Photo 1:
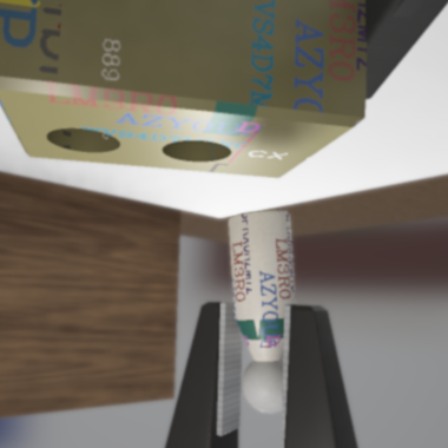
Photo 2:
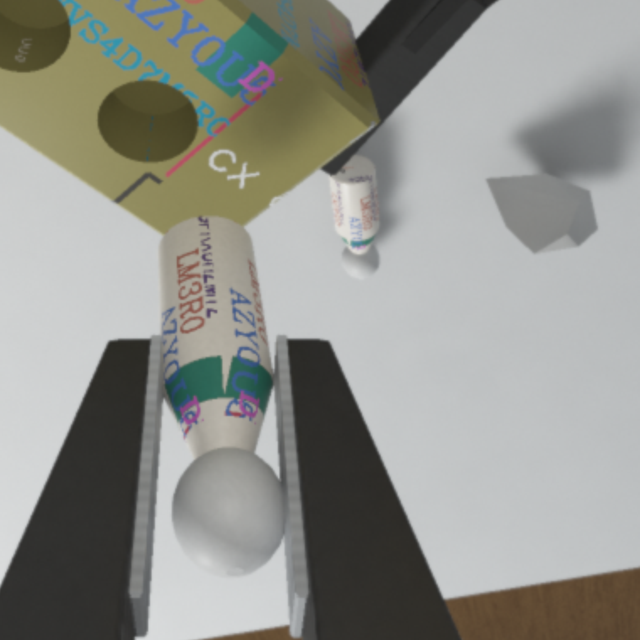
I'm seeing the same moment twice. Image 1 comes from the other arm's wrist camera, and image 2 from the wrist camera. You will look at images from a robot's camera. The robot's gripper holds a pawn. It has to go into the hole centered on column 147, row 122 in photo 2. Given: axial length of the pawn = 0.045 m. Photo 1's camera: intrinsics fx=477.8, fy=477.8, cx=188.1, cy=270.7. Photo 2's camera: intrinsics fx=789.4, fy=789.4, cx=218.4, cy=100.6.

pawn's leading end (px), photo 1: x=258, y=215
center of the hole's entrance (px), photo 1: x=196, y=151
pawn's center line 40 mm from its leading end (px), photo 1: x=270, y=387
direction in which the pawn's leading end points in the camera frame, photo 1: [-0.05, -1.00, 0.07]
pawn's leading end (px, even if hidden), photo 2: x=205, y=247
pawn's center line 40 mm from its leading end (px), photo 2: x=230, y=518
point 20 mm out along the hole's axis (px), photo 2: x=136, y=210
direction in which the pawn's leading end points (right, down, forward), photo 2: [-0.08, -0.59, 0.80]
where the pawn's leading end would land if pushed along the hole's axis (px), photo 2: x=206, y=194
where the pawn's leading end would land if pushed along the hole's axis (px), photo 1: x=260, y=163

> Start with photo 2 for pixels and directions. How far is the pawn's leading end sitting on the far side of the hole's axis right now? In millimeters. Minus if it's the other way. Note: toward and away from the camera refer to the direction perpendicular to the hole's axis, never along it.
13

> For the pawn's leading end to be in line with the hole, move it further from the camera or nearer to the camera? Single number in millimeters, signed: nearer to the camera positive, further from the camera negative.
13

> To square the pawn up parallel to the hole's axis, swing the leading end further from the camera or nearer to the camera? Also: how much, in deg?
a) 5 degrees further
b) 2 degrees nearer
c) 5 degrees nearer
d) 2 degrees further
d

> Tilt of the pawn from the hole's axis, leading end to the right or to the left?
left

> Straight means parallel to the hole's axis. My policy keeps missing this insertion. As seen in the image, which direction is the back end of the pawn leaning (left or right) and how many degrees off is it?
Right, 5 degrees
